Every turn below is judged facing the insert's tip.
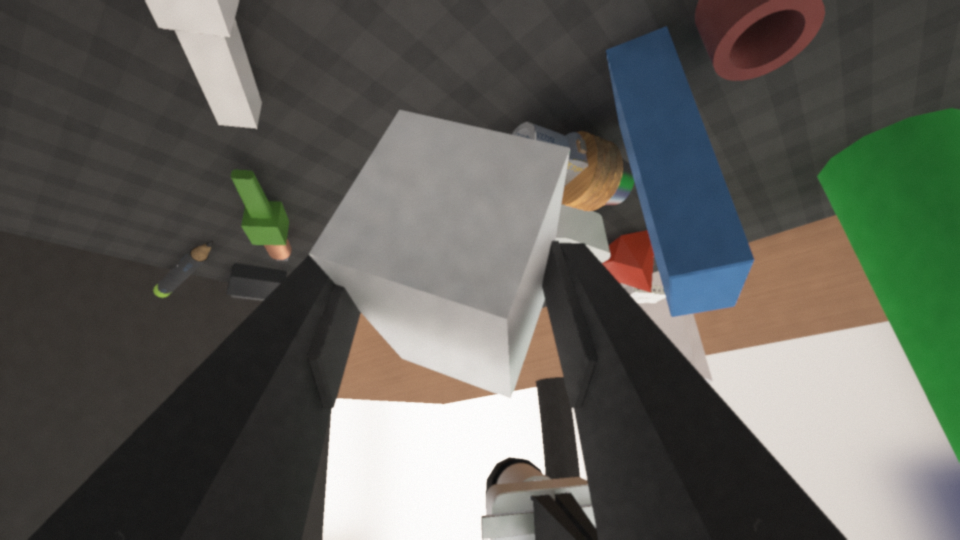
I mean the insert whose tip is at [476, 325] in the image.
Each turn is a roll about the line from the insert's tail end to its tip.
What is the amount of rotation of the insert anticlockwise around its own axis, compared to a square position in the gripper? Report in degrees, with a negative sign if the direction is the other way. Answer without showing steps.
22
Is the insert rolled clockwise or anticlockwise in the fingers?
Anticlockwise
